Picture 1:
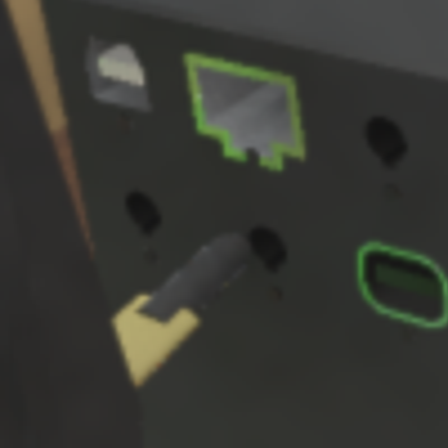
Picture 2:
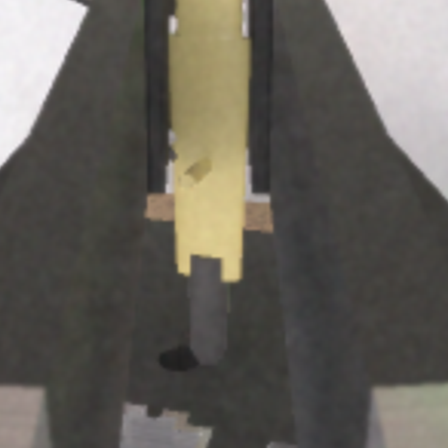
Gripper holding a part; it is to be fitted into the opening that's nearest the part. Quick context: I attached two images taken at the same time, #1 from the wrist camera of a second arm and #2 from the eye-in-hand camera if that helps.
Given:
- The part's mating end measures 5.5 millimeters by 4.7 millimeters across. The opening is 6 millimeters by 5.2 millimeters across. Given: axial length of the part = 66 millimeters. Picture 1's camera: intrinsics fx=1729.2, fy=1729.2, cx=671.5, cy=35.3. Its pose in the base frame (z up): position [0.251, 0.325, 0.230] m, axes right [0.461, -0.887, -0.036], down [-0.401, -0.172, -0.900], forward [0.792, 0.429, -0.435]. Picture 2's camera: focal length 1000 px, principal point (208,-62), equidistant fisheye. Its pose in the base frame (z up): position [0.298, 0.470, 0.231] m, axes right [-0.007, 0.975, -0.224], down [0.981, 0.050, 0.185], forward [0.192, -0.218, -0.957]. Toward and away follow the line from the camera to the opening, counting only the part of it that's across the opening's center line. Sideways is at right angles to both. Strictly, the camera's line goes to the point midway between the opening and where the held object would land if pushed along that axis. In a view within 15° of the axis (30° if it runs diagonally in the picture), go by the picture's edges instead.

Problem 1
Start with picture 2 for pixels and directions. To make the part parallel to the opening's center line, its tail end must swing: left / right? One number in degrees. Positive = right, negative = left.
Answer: 0
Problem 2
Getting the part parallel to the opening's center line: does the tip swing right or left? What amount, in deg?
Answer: 0 deg
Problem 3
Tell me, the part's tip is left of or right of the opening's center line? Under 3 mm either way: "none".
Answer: Right
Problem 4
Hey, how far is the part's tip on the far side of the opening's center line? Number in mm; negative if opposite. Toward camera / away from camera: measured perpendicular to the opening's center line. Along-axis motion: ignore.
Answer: -0.5
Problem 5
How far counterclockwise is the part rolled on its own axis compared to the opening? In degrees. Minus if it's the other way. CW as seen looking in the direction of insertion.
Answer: -7
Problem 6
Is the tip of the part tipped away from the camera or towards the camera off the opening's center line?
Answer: Towards
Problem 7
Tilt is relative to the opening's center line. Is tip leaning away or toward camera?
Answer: toward
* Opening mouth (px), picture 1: (267,246)
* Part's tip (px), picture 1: (240,243)
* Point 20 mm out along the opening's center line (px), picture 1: (141,344)
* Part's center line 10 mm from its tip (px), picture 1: (182,297)
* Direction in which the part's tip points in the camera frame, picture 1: [0.43, -0.49, 0.76]
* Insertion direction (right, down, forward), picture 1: [0.46, -0.40, 0.79]
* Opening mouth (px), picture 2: (178,359)
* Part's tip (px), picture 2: (208,359)
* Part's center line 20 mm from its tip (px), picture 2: (208,215)
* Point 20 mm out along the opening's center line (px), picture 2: (178,223)
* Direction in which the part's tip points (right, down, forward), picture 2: [0.00, 1.00, 0.10]
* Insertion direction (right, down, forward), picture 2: [-0.01, 0.98, 0.19]
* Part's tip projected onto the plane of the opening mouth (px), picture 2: (208,361)
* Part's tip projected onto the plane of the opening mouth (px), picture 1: (242,242)
